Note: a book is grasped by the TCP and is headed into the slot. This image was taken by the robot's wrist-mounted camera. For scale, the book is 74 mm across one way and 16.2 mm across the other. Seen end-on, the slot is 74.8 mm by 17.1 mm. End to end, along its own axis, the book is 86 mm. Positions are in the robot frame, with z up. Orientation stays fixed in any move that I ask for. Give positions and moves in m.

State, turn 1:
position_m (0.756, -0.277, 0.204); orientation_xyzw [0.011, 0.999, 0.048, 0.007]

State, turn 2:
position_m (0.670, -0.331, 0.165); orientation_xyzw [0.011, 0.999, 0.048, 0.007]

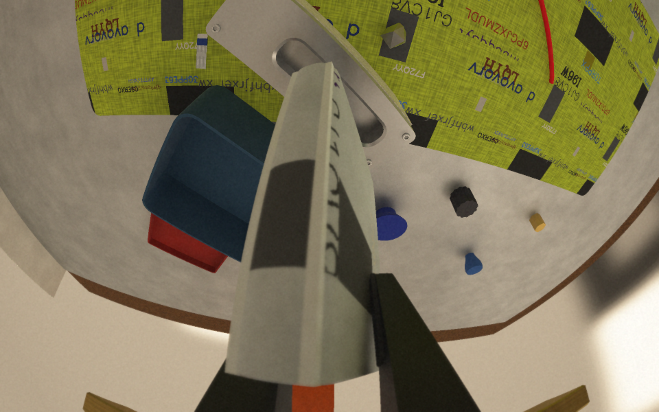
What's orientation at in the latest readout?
[0.011, 0.999, 0.048, 0.007]

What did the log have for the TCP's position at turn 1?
(0.756, -0.277, 0.204)

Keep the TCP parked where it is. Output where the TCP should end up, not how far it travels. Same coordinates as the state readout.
(0.670, -0.331, 0.165)
